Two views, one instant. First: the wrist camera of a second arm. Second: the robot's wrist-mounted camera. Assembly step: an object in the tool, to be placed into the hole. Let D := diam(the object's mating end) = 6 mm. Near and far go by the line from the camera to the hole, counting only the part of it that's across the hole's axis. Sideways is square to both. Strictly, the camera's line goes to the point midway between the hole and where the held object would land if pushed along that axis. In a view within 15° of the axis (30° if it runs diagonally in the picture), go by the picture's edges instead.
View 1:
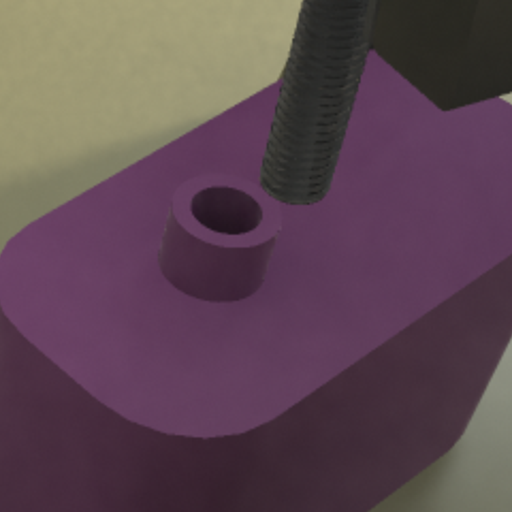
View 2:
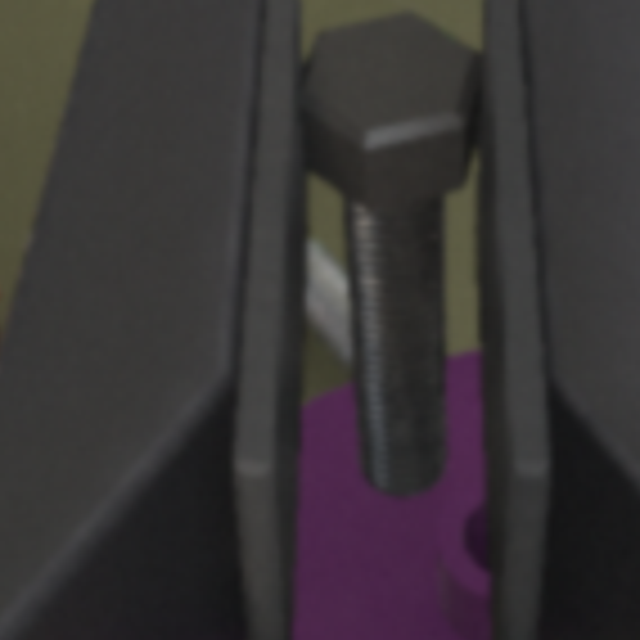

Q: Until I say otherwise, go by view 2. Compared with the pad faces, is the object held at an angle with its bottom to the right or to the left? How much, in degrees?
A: 1 degree right
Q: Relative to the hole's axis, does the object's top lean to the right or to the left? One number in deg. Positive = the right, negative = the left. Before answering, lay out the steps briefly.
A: Bottom at (403, 462)
30 mm back along its center line: (391, 143)
If it were straight, that would be at (383, 156)
The difference has a component of 8.0 px to the right
At about 18.25 px/mm, that's 8.0 / 18.25 = 0.4 mm
Its top leans asin(0.4 / 30) = 1° that way, so its bottom points to the left
=> 1
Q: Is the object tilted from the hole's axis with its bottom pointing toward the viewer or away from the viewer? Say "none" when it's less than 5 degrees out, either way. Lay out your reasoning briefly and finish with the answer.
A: Bottom at (403, 462)
30 mm back along its center line: (391, 143)
If it were straight, that would be at (383, 156)
The difference has a component of 13.0 px away from the viewer
At about 13.53 px/mm, that's 13.0 / 13.53 = 1.0 mm
Its top leans asin(1.0 / 30) = 2° that way, so its bottom points toward the viewer
=> none
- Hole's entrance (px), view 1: (226, 210)
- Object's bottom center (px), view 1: (293, 183)
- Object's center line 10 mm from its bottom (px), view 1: (316, 97)
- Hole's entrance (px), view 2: (510, 535)
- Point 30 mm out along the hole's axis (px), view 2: (512, 261)
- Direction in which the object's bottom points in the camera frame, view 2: [0.03, 0.68, 0.73]
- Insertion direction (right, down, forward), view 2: [0.04, 0.66, 0.75]
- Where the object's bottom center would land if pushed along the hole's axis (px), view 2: (408, 539)
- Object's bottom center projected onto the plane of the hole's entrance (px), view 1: (269, 259)
